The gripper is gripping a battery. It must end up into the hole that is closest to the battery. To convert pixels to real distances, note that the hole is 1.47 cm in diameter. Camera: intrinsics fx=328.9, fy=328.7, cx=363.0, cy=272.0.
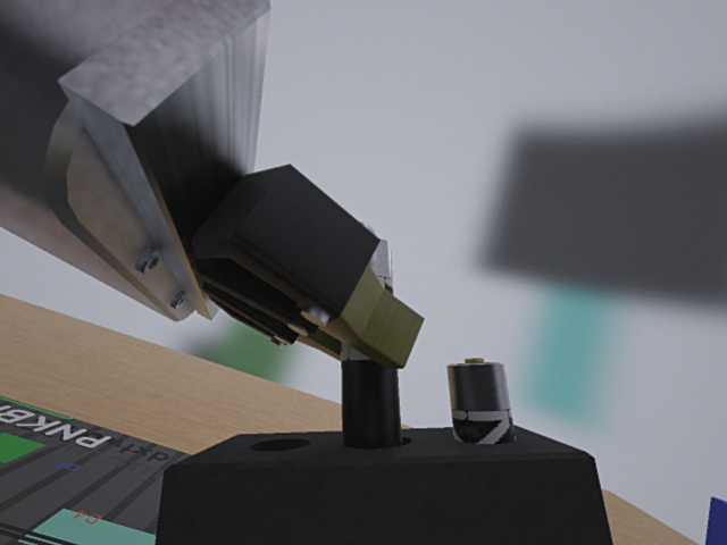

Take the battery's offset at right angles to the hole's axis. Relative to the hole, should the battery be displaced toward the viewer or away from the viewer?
Away from the viewer
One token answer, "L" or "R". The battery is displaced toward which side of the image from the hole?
L
